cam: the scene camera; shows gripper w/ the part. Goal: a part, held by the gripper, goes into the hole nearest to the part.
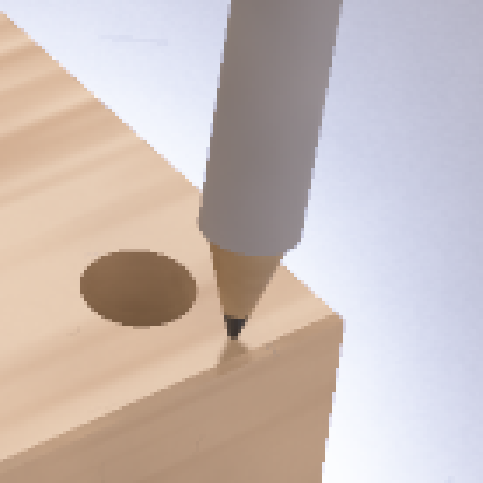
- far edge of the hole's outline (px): [142, 249]
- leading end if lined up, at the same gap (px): [138, 285]
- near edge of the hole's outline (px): [133, 326]
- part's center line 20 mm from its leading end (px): [269, 105]
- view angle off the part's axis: 57°
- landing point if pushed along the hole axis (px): [232, 337]
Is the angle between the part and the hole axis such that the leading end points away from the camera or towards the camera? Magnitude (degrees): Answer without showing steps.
towards, 9°
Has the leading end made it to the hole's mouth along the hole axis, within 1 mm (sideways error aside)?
yes
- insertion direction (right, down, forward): [0.00, 0.77, 0.64]
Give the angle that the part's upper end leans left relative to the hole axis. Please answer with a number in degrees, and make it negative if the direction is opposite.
-2
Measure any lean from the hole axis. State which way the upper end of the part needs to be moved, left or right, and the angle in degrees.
Left, 2 degrees
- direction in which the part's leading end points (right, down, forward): [-0.07, 0.85, 0.51]
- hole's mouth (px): [138, 287]
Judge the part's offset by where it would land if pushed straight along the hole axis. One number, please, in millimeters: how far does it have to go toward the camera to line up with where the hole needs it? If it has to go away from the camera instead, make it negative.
-4.8 mm
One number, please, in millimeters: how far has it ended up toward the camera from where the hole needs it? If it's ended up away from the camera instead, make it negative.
+4.8 mm
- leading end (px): [233, 335]
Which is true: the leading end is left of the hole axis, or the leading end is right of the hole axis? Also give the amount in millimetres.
right, 7.6 mm
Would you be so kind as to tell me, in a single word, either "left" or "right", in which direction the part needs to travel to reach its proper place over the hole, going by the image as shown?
left
